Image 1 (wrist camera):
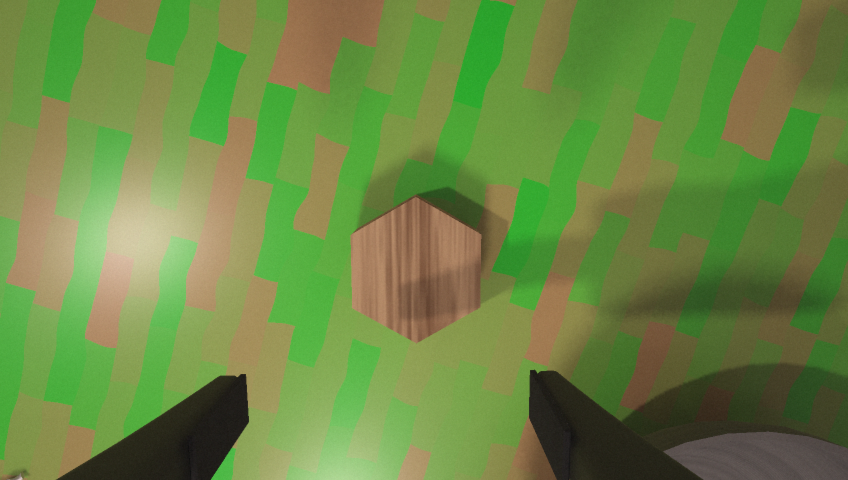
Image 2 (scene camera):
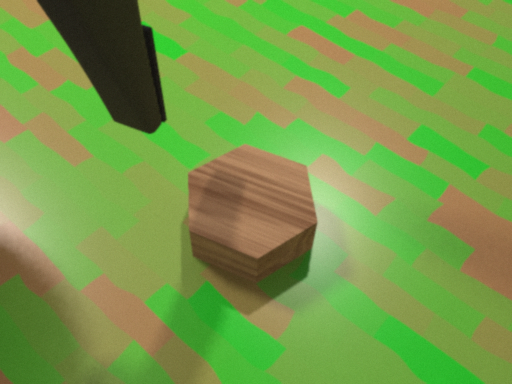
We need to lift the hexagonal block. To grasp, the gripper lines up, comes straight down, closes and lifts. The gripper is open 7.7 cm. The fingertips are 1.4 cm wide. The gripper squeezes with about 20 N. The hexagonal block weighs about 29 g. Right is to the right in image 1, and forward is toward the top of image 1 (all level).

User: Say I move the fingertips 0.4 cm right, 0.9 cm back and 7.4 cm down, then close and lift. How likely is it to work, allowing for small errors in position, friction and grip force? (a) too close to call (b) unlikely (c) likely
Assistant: b

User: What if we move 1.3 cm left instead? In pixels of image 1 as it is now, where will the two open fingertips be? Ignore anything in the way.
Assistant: (198, 398) and (480, 393)

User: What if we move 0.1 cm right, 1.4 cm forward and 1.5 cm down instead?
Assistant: (267, 330) and (523, 327)

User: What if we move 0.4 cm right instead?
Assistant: (261, 397) and (541, 393)

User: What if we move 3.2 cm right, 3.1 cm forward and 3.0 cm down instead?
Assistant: (372, 263) and (608, 261)
